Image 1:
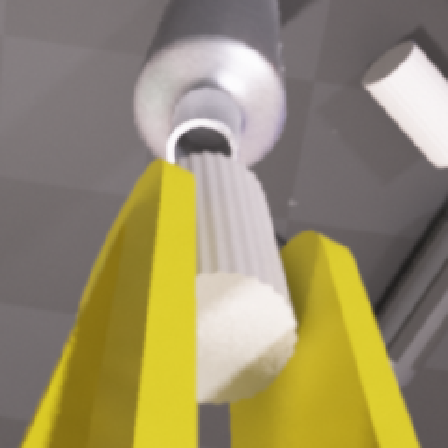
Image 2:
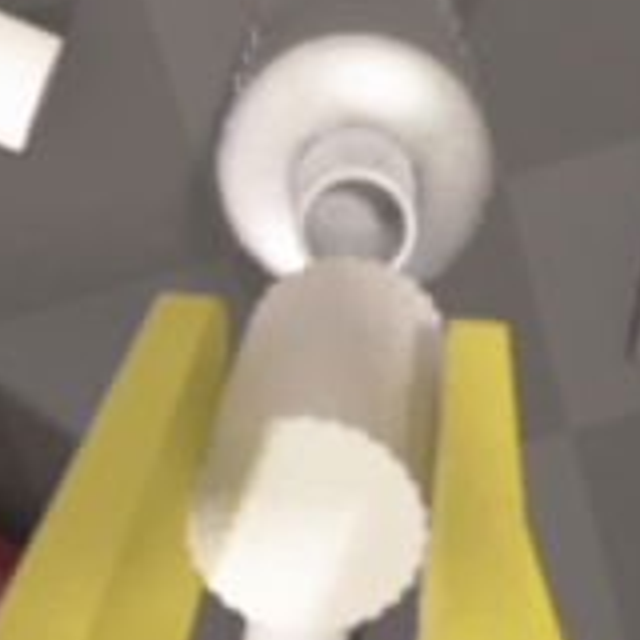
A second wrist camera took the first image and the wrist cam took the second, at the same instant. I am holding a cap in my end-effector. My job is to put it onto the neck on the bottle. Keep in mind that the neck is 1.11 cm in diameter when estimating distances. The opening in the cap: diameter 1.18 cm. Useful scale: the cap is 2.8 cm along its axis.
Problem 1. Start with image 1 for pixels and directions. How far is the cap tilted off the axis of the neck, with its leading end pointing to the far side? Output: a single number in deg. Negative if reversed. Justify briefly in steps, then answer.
If it were straight, the cap would be seen about 28° from end-on
It's seen about 27° from end-on
Its tail end leans 28 - 27 = 1° to the near side, so its leading end points to the far side
Answer: 1
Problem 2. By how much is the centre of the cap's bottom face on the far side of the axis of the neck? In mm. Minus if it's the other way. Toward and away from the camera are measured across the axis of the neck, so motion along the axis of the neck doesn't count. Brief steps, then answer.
Image 1: leading end at (205, 207), neck at (202, 152)
Image 2: leading end at (347, 350), neck at (355, 228)
Let g be the gap along the axis, d the offset away from image 1's camera, and s the offset to the right in image 1
s ≈ 1.4 mm
In image 1 it looks 6.9 mm out along the axis: 0.41 g + 0.91 d - 0.01 s = 6.9
In image 2 it looks 9.2 mm out along the axis: 0.29 g - 0.91 d + 0.28 s = 9.2
Solving: g = 22.5 mm, d = -2.5 mm
Answer: -2.5
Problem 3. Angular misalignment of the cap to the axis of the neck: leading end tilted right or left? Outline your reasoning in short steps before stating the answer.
Leading end at (205, 207)
20 mm back along its center line: (214, 294)
If it were straight, that would be at (194, 294)
The difference has a component of 19.3 px right
At about 9.42 px/mm, that's 19.3 / 9.42 = 2.0 mm
Its tail end leans asin(2.0 / 20) = 6° that way, so its leading end points left
Answer: left
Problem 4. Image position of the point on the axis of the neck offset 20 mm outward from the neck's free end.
(193, 214)
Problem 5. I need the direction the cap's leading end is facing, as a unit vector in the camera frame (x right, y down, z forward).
[-0.05, -0.34, 0.94]
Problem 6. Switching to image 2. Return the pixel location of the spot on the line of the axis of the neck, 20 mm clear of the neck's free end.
(355, 304)
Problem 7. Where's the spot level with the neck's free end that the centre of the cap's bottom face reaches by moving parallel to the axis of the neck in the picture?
(348, 260)
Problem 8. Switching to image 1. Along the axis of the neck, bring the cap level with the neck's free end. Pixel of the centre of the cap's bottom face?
(213, 138)
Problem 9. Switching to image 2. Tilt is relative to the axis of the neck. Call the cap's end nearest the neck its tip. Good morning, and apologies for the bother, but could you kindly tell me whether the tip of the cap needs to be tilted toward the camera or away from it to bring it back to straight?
Away
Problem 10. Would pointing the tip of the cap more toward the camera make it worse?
Yes
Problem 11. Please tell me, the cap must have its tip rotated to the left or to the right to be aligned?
To the left.
